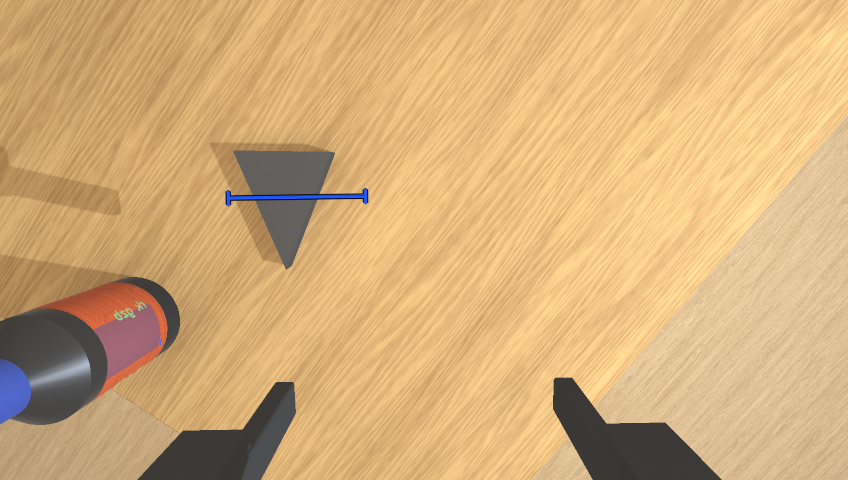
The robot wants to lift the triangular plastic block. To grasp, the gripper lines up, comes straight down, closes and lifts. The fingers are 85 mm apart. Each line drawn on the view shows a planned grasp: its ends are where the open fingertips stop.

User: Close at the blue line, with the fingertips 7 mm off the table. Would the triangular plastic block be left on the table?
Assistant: No.
